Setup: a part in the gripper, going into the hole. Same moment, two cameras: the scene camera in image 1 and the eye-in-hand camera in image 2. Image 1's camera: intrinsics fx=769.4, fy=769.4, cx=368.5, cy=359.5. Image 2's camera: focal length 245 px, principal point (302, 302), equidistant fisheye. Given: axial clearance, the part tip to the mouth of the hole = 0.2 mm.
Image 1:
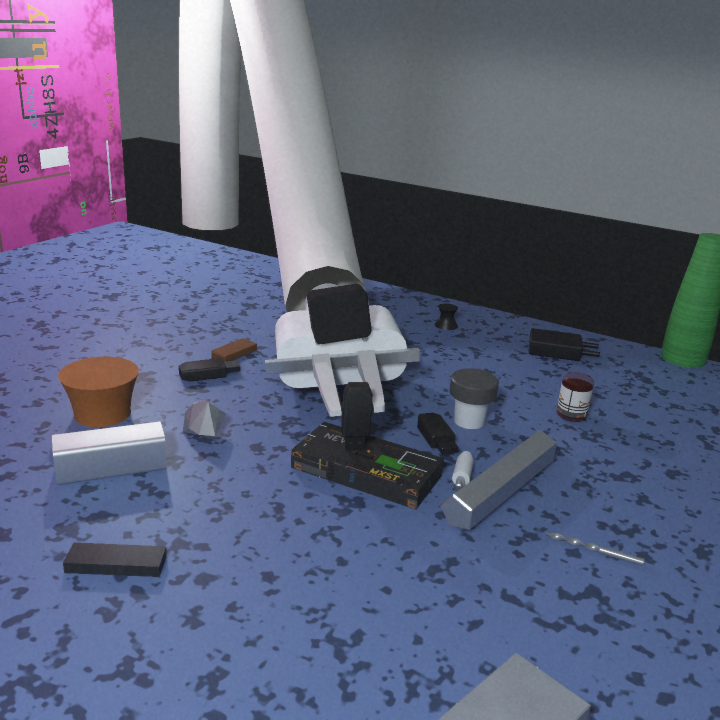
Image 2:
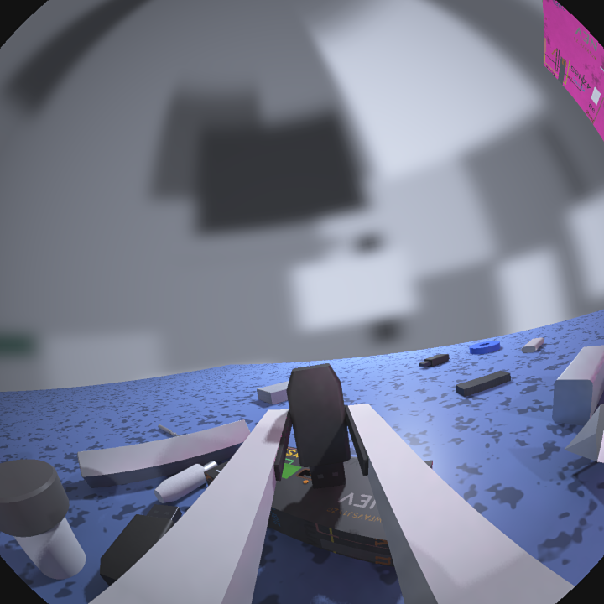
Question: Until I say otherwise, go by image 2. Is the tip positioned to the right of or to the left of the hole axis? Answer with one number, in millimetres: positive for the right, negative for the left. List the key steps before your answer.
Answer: Tip at (329, 484), hole at (313, 475)
Gap along the axis ≈ 0.2 mm
Pushed straight in, it lands at (329, 484)
Its miss has a component of 13.9 px to the right
Scale that way ≈ 2.62 px/mm
Offset = 13.9 / 2.62 = 5.3 mm
=> 5.3
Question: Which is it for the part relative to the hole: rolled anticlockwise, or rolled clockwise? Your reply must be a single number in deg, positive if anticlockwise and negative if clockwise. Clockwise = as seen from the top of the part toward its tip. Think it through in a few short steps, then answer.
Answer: Across its tip, its midline runs from (313, 486) to (345, 481)
Matched to the hole, that would run from (315, 481) to (343, 486)
So it's rolled about 34° anticlockwise
=> 34
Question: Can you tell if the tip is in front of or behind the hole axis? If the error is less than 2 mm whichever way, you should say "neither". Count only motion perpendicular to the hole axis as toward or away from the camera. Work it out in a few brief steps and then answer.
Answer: Image 2: tip at (329, 484), hole at (313, 475)
Image 1: tip at (354, 448), hole at (364, 455)
Let g be the gap along the axis, d the offset away from image 2's camera, and s the offset to the right in image 2
s ≈ 5.3 mm
In image 2 it looks -4.5 mm out along the axis: 0.84 g + 0.54 d - 0.02 s = -4.5
In image 1 it looks 3.8 mm out along the axis: 0.85 g - 0.51 d - 0.12 s = 3.8
Solving: g = 0.2 mm, d = -8.4 mm
=> in front
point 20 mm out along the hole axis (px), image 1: (366, 428)
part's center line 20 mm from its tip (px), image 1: (356, 421)
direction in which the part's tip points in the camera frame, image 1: [-0.06, 0.91, 0.42]
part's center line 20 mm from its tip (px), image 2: (322, 439)
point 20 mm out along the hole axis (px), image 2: (306, 433)
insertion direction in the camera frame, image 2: [0.15, 0.98, -0.13]
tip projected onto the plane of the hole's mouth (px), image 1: (354, 448)
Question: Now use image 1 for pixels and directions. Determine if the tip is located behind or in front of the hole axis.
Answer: behind
